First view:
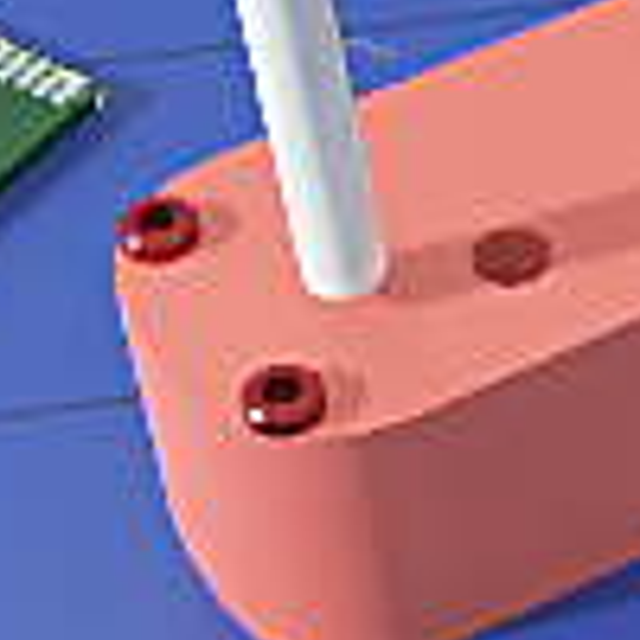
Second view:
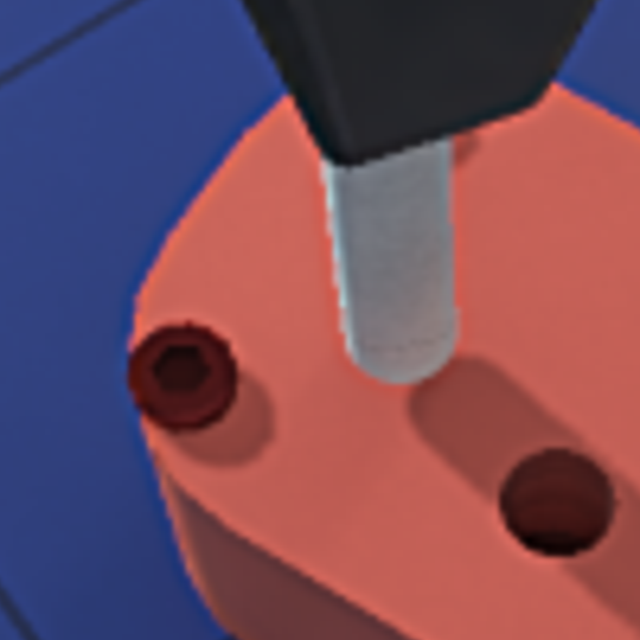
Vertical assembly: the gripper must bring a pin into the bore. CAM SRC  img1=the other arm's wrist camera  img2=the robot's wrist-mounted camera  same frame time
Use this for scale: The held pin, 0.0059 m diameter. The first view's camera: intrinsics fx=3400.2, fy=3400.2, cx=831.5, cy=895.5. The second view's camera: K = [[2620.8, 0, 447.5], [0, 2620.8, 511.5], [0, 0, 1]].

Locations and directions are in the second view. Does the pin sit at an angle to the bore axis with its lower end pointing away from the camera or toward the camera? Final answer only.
toward

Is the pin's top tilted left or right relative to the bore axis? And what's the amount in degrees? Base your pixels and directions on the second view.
1° left

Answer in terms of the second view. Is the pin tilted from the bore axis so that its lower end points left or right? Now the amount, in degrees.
1° right

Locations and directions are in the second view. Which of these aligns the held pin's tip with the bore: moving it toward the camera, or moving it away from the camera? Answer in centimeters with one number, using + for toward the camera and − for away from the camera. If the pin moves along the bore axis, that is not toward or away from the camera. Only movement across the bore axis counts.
+0.8

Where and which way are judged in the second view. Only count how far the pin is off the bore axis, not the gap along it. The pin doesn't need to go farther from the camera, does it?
No, it doesn't.
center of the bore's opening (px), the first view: (511,256)
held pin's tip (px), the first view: (344,268)
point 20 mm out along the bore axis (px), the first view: (484,34)
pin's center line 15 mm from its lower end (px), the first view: (307,101)
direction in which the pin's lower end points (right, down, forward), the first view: [0.05, 0.59, 0.80]
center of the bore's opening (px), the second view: (557,502)
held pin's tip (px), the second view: (400,332)
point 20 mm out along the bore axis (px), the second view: (572,348)
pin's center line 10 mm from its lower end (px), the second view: (393,243)
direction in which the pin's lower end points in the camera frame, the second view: [0.02, 0.37, 0.93]
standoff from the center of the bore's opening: 0.2 cm
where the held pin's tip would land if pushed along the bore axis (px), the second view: (401,351)
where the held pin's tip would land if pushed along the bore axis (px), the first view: (349,294)

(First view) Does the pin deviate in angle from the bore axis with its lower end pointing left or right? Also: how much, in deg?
2° right

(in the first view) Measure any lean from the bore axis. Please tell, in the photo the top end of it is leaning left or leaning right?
left
